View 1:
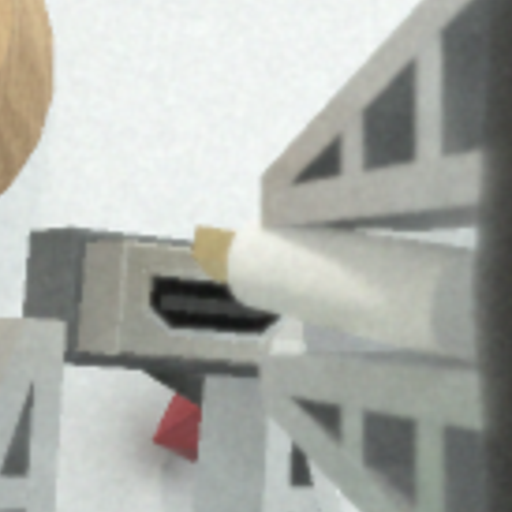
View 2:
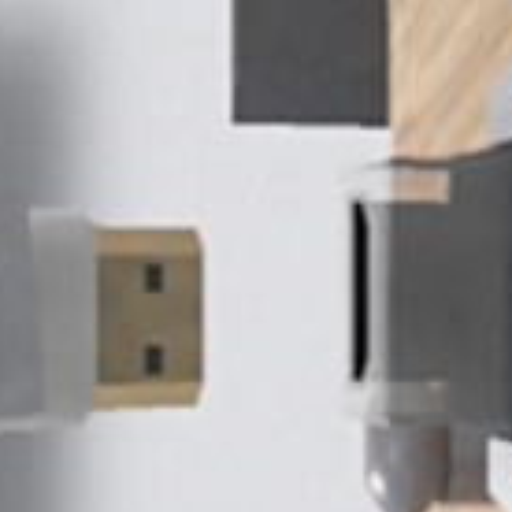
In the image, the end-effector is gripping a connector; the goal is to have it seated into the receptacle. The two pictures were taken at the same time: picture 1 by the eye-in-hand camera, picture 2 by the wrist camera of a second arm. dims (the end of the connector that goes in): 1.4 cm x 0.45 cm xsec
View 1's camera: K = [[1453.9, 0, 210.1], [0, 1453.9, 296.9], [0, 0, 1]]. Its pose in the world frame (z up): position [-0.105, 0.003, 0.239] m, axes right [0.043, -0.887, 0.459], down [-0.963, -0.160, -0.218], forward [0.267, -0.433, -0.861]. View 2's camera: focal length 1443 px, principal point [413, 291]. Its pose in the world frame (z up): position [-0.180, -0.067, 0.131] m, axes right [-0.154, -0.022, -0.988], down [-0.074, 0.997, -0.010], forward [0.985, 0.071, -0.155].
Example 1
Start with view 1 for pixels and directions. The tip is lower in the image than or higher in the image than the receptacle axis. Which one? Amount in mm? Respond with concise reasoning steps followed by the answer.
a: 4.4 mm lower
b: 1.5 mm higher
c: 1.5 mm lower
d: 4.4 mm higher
Tip at [261, 259], receptacle at [217, 306]
Gap along the axis ≈ 12.0 mm
Pushed straight in, it lands at [202, 261]
Its miss has a component of 45.2 px up in the image
Scale that way ≈ 10.33 px/mm
Offset = 45.2 / 10.33 = 4.4 mm
Answer: d
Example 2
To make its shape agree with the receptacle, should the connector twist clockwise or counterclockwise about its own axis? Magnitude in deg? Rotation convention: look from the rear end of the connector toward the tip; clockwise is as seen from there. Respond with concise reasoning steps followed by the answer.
Across its tip, its midline runs from [257, 284] to [265, 234]
Matched to the receptacle, that would run from [258, 284] to [264, 234]
So it's rolled about 1° clockwise
Answer: Counterclockwise, 1°
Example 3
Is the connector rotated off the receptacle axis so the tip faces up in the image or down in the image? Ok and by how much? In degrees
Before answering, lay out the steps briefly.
Tip at [261, 259]
30 mm back along its center line: [456, 299]
If it were straight, that would be at [462, 253]
The difference has a component of 45.8 px down in the image
At about 14.16 px/mm, that's 45.8 / 14.16 = 3.2 mm
Its rear end leans asin(3.2 / 30) = 6° that way, so its tip points up in the image
Answer: Up, 6°
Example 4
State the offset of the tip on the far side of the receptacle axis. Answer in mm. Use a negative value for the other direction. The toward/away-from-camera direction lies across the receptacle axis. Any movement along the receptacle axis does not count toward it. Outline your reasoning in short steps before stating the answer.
View 1: tip at [261, 259], receptacle at [217, 306]
View 2: tip at [197, 316], receptacle at [361, 291]
Let g be the gap along the axis, d the offset away from view 1's camera, and s the offset downward in view 1
s ≈ -4.4 mm
In view 1 it looks 3.8 mm out along the axis: 0.45 g + 0.89 d + 0.03 s = 3.8
In view 2 it looks 12.8 mm out along the axis: 0.94 g + 0.03 d - 0.34 s = 12.8
Solving: g = 12.1 mm, d = -1.7 mm
Answer: -1.7
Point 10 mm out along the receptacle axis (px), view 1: [266, 308]
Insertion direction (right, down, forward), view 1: [-0.44, -0.01, 0.90]
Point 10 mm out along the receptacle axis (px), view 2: [237, 291]
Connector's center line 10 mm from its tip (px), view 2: [70, 318]
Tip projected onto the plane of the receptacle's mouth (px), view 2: [343, 315]
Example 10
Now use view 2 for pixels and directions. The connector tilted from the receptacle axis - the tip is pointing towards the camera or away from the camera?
Away
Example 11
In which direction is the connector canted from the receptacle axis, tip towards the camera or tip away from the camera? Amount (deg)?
Away, 6°
